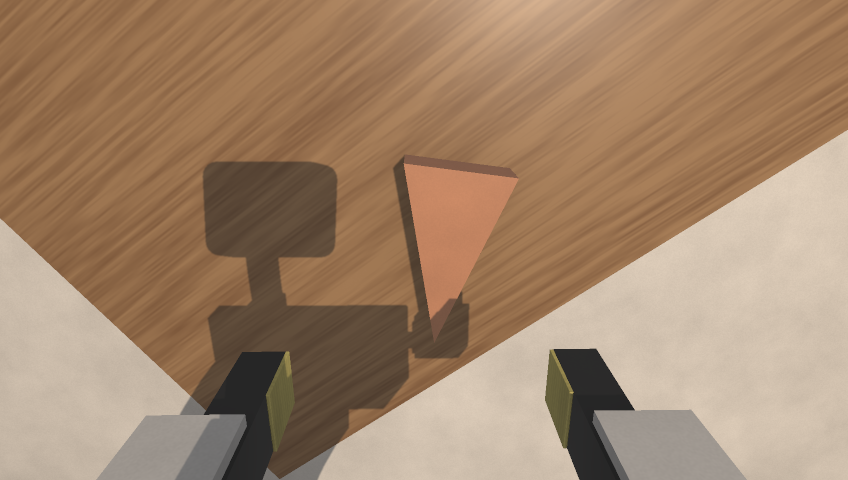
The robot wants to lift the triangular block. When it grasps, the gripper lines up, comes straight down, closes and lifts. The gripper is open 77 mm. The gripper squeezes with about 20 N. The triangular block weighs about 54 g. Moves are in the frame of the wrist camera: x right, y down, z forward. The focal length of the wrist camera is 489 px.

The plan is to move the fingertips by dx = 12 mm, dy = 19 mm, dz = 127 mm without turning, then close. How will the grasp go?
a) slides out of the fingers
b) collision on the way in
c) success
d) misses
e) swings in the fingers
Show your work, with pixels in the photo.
Open fingertips: [375, 348] and [512, 346]
Their height above the table: 8 mm
Way in: clear.
Between the pads: nothing. They close 4 mm to the side of it.
Answer: d

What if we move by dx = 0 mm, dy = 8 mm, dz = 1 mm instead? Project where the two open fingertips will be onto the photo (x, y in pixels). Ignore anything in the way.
[293, 402] and [546, 400]

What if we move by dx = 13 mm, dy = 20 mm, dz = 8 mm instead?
[340, 432] and [582, 429]

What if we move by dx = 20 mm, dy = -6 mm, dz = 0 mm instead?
[358, 357] and [612, 355]

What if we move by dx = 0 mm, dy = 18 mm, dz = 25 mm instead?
[311, 409] and [529, 407]
